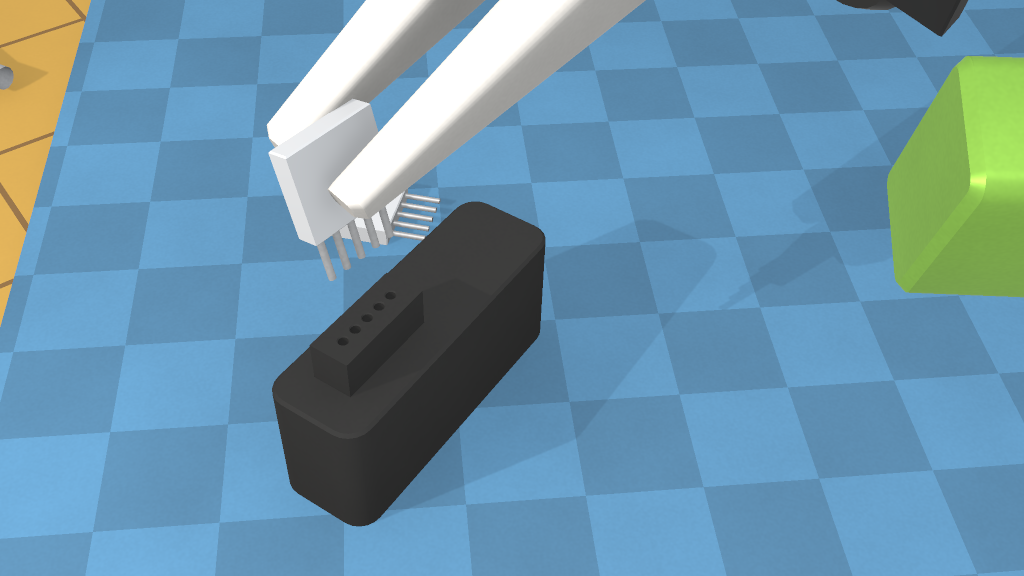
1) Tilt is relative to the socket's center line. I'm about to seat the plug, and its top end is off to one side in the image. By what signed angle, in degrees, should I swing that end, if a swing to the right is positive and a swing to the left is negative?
10°

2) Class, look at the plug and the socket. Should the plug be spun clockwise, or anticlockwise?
anticlockwise

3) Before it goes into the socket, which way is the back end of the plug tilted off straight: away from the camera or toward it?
The back end is tilted 10° away from the camera.

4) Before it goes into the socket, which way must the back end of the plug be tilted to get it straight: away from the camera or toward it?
The back end must be tilted 10° toward the camera.
